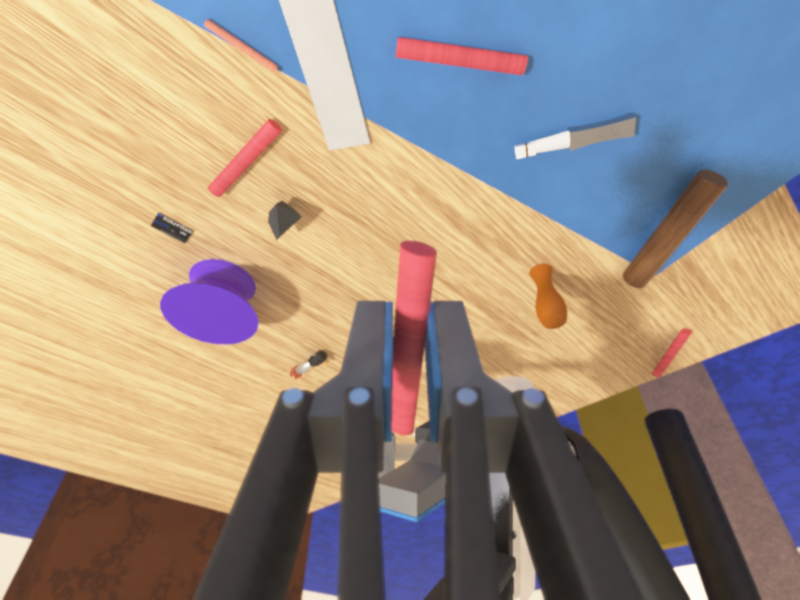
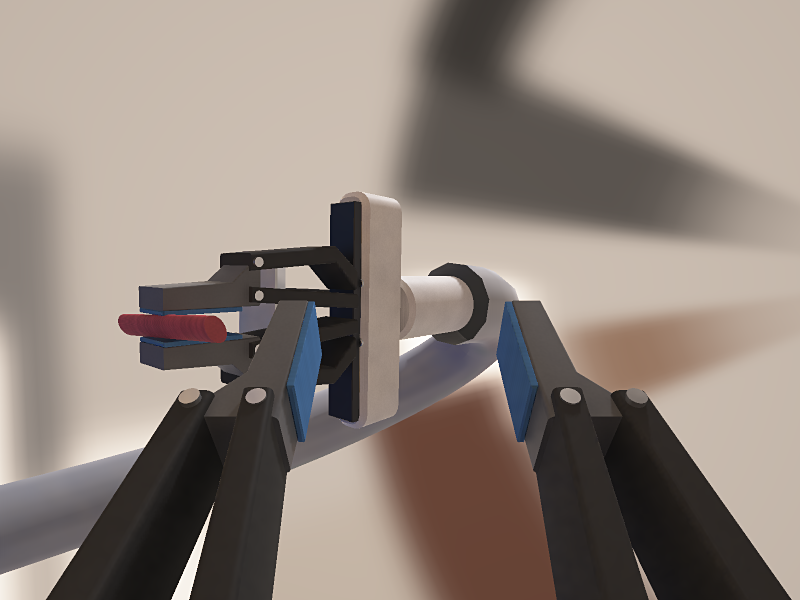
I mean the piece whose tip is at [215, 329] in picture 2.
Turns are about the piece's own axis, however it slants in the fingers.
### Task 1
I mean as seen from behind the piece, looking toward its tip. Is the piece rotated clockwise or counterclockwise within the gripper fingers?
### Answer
Clockwise
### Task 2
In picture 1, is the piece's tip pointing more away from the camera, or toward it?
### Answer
Away
